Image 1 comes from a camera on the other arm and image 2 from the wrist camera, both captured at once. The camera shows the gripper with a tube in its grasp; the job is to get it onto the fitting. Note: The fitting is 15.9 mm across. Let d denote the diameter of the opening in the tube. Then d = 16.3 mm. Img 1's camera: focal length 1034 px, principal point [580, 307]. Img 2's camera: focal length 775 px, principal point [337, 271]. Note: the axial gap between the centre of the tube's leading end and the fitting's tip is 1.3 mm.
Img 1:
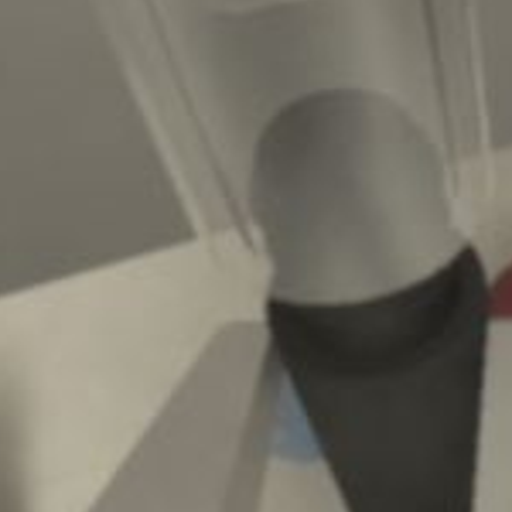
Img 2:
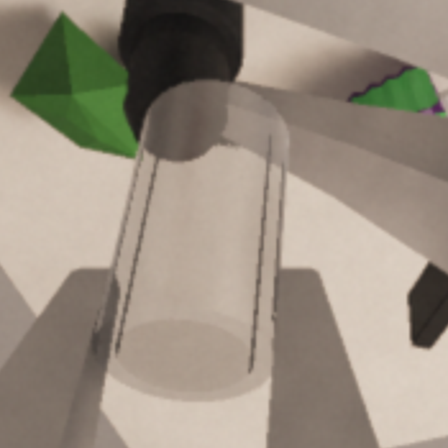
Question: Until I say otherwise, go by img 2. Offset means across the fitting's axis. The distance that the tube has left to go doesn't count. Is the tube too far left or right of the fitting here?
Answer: right
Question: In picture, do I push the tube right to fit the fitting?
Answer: No
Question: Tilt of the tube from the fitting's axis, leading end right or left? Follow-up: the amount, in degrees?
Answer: 4 deg right
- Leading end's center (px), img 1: [347, 192]
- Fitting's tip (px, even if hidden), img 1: [336, 143]
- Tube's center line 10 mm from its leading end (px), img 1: [317, 83]
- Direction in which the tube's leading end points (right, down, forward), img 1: [0.02, 0.63, 0.78]
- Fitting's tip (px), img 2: [174, 132]
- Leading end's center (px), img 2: [217, 137]
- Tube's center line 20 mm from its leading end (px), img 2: [202, 238]
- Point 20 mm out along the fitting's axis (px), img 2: [165, 232]
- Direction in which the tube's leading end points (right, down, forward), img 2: [0.00, -0.79, 0.62]
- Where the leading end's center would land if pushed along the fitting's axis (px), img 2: [217, 131]
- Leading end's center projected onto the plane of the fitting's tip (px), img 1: [350, 204]
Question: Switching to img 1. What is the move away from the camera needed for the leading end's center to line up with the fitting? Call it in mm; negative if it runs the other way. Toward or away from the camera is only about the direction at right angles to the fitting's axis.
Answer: 6
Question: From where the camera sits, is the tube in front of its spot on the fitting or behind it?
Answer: in front
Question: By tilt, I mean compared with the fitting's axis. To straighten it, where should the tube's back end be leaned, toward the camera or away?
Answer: It should be leaned toward the camera.
